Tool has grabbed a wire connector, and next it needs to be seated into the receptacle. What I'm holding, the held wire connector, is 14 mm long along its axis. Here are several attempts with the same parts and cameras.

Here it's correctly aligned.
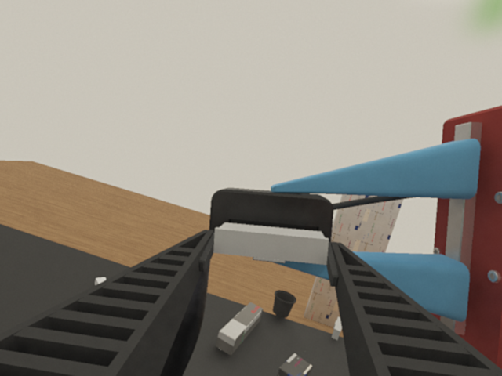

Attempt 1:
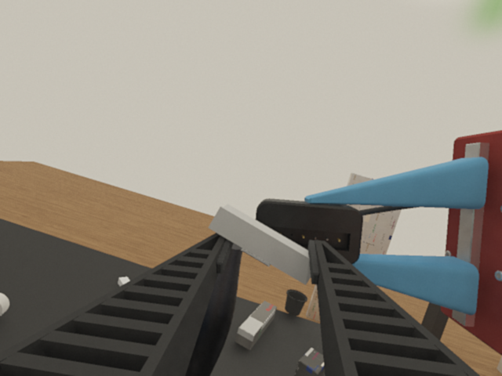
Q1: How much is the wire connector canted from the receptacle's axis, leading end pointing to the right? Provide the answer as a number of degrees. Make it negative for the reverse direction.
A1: -3
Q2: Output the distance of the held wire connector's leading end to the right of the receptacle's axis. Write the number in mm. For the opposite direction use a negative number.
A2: -21.4
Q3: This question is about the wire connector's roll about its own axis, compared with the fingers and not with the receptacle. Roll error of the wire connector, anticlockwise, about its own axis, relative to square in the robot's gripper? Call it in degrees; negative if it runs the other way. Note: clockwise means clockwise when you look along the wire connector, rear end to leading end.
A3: -26
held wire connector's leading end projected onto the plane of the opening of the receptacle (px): [268, 223]
